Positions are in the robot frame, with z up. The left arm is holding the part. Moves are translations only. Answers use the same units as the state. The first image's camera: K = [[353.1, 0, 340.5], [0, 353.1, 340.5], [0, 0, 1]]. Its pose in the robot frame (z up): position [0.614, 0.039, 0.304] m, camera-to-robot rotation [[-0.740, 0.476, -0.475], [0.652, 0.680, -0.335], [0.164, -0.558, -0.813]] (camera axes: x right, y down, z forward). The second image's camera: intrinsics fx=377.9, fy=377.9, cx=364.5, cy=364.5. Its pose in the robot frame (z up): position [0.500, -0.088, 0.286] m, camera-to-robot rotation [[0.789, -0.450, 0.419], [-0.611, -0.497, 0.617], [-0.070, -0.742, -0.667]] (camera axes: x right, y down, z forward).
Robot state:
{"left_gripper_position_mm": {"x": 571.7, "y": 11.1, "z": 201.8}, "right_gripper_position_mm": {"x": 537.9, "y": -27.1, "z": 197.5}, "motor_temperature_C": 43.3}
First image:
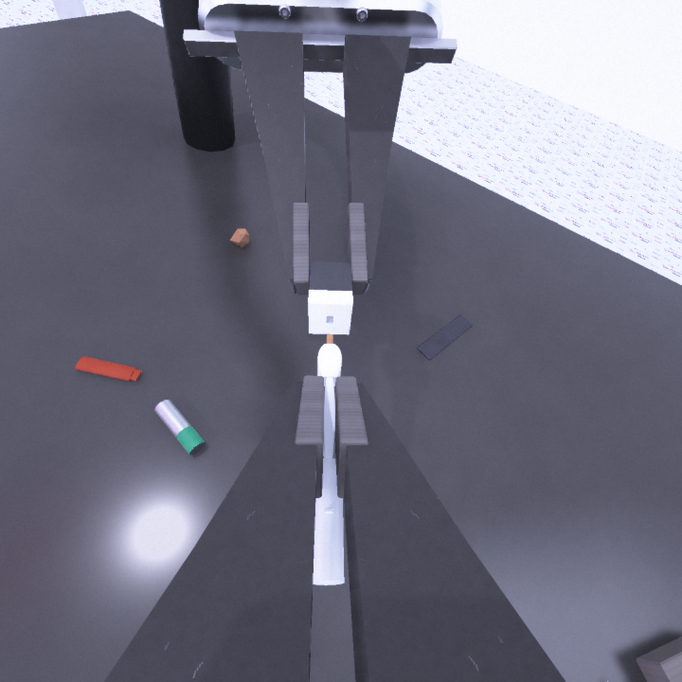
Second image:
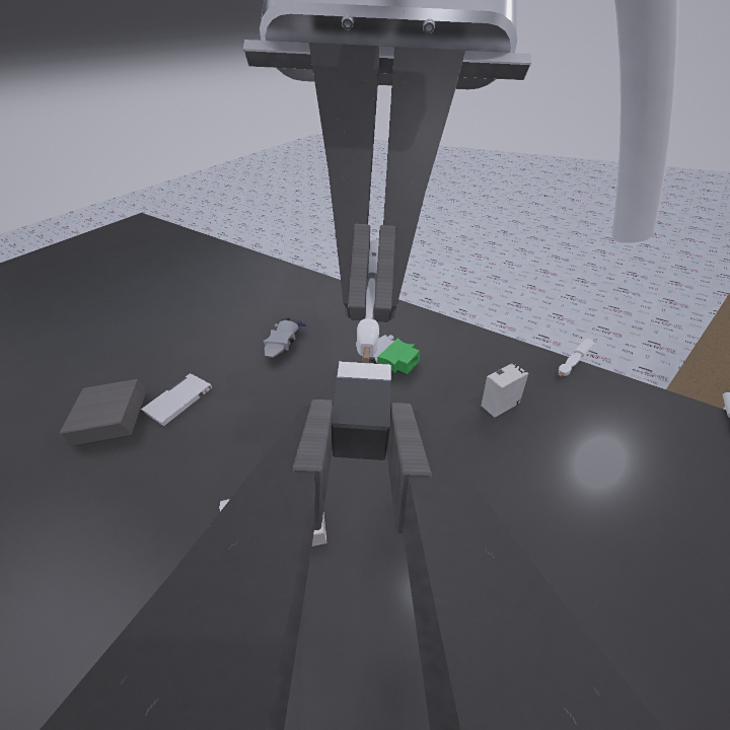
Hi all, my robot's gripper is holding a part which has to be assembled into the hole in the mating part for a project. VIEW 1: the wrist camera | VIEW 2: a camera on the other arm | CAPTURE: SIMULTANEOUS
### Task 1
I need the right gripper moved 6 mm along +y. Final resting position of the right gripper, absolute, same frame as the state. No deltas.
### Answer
{"x": 537.9, "y": -21.1, "z": 197.5}
